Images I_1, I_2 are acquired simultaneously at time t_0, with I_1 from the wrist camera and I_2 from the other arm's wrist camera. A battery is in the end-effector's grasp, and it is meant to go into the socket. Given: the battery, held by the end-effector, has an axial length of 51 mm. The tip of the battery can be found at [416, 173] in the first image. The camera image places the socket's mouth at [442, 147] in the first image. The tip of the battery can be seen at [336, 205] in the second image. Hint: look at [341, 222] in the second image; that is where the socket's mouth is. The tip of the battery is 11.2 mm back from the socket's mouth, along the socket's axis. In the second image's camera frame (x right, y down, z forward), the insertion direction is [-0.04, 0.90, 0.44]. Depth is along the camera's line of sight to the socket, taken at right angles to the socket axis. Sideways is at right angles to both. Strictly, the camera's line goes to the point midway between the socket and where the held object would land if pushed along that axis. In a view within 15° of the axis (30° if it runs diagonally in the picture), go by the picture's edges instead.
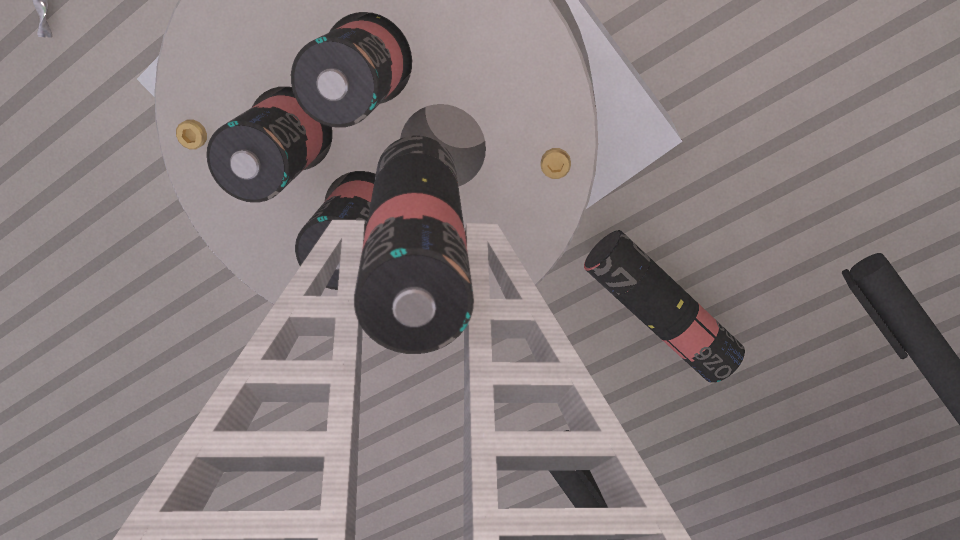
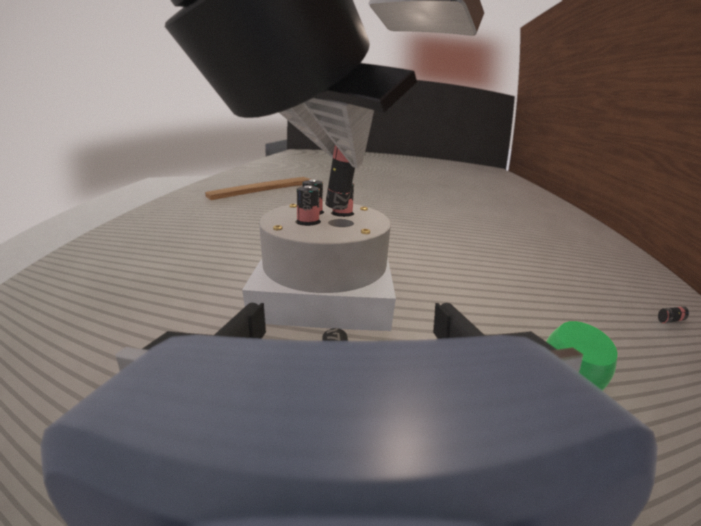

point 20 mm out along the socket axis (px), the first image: [424, 181]
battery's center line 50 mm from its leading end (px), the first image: [414, 304]
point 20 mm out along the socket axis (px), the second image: [342, 192]
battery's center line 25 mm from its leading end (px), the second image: [343, 167]
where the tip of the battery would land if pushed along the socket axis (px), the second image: [335, 222]
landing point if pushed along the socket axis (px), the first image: [427, 155]
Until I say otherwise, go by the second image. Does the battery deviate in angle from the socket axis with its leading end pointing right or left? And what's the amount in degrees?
left, 8 deg
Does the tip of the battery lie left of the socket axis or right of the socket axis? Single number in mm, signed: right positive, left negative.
-3
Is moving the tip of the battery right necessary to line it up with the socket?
yes
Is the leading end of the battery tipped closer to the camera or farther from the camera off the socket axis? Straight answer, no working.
farther
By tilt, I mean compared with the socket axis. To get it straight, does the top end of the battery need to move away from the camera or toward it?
Away
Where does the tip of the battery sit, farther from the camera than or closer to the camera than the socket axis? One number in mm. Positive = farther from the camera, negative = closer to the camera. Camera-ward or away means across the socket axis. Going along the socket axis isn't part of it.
1
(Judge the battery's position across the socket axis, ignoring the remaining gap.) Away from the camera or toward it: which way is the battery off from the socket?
away
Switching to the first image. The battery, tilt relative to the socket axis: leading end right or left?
left
